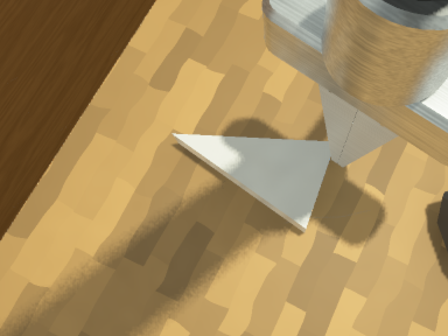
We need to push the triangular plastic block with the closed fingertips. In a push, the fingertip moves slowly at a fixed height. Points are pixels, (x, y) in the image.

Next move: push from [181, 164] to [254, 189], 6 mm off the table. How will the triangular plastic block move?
It slides along with almost no turn.
